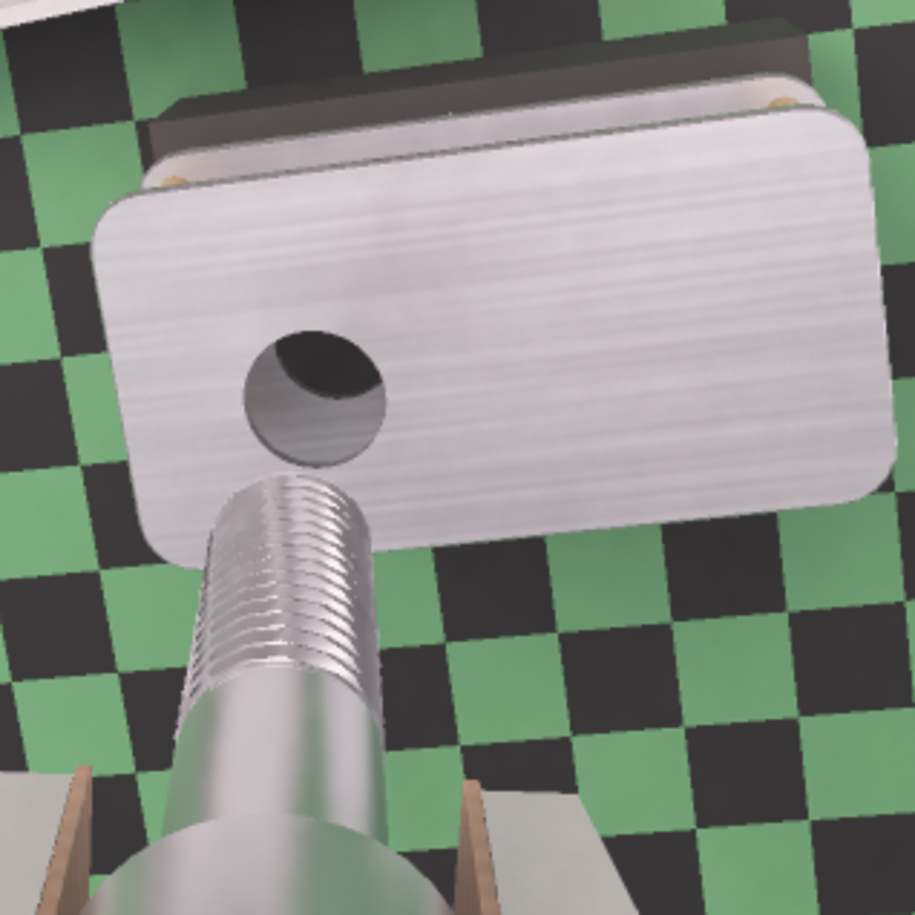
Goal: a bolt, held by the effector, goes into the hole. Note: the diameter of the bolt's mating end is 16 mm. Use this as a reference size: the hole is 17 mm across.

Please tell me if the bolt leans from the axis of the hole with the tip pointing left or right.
left
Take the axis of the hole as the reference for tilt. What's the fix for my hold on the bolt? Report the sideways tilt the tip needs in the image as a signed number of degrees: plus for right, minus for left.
6.1°
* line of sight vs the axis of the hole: 20.3°
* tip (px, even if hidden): (290, 544)
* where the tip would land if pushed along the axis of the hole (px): (332, 413)
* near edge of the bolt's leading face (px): (313, 476)
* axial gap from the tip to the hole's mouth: 37 mm
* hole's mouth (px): (314, 400)
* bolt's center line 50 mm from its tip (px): (274, 856)
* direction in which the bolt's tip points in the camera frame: [-0.02, -0.19, 0.98]
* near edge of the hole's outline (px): (336, 334)
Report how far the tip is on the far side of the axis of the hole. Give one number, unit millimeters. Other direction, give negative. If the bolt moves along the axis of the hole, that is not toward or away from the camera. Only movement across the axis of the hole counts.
1
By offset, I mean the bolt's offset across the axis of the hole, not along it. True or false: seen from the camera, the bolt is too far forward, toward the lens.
False
